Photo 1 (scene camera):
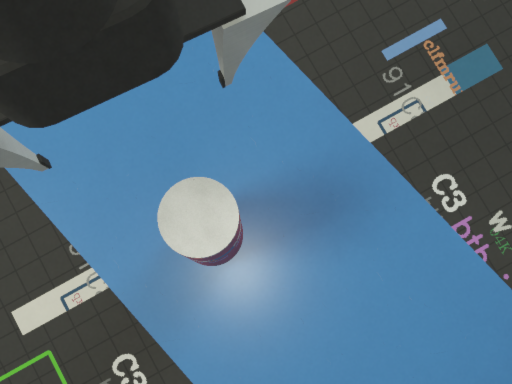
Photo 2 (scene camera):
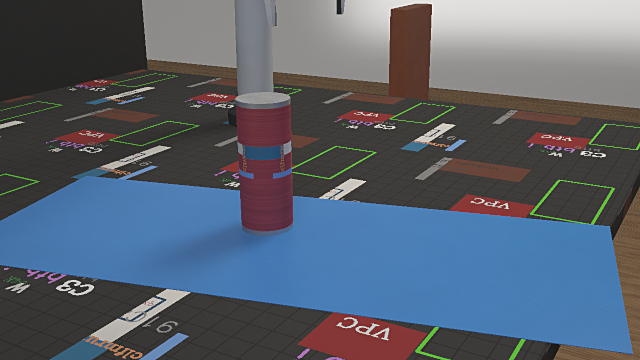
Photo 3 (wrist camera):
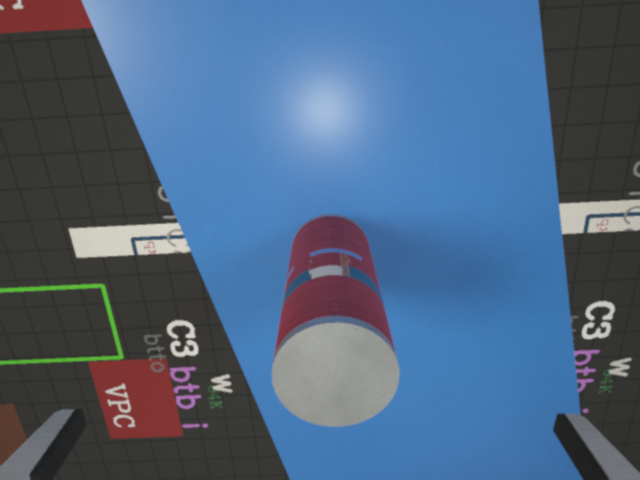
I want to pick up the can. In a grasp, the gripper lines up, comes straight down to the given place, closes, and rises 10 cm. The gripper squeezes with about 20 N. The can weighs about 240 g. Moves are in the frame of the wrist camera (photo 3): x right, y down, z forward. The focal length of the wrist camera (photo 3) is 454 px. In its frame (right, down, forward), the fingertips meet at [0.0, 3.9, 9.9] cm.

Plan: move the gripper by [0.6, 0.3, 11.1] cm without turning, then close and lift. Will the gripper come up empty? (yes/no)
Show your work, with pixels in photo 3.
Open fingertips: [222, 330] and [443, 332]
Their height above the table: 10.9 cm
Way in: clear.
The fingers overlap it by 2.5 cm from their tips.
Width at the pads: 5.2 cm
Once gripped, the pads press on it about 10° from head-on.
Weight: about 240 g
Center of mass: [332, 297], 0.6 cm horizontally from the middle of where it's gripped
The pads can hold that.
Answer: no
